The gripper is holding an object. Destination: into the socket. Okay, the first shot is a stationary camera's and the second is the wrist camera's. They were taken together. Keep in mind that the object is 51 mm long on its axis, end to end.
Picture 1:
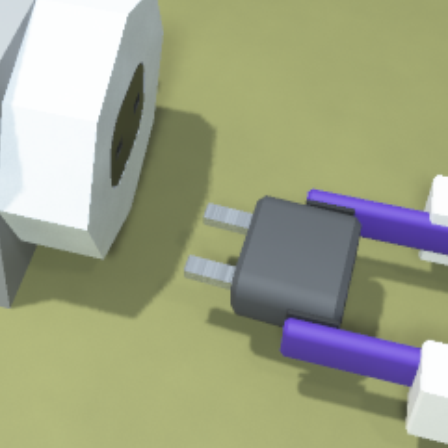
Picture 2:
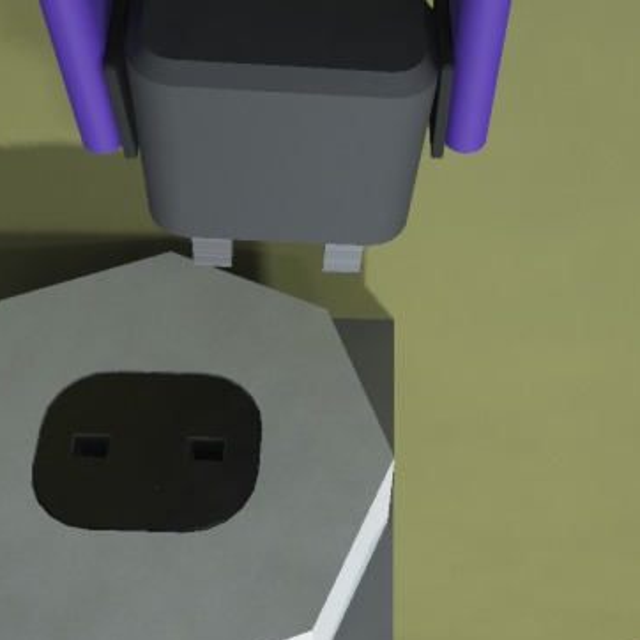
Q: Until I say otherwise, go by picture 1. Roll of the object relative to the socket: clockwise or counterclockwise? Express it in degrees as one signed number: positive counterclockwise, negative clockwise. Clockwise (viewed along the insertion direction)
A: 2
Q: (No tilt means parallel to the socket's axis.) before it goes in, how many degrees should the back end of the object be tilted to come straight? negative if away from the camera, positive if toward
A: -4°
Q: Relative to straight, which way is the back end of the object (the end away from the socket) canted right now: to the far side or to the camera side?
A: Camera side
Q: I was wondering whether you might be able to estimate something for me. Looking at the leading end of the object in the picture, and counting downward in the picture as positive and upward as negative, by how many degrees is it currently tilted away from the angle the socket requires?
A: -2°
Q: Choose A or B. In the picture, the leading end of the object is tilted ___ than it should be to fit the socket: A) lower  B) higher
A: B
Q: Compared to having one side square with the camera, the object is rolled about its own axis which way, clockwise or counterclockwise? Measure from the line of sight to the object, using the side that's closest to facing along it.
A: clockwise
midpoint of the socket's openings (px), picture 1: [128, 124]
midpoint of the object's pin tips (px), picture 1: [196, 239]
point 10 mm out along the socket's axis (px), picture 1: [156, 130]
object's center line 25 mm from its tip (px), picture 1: [269, 258]
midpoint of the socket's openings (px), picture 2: [148, 447]
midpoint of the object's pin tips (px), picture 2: [277, 261]
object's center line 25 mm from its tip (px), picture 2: [280, 161]
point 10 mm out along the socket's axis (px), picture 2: [138, 421]
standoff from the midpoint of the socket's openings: 3.0 cm
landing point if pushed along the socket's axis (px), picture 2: [285, 356]
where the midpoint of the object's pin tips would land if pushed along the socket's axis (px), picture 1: [109, 219]
